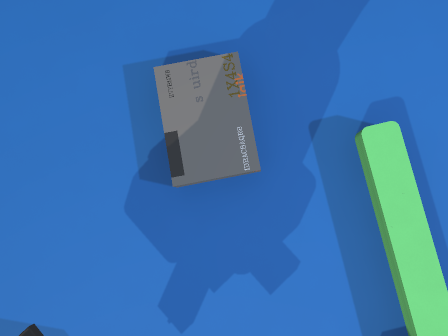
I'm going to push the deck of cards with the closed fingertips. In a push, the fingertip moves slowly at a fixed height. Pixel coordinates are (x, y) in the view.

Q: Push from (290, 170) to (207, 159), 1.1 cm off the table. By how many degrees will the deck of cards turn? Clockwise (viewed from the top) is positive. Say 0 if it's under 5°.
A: 40
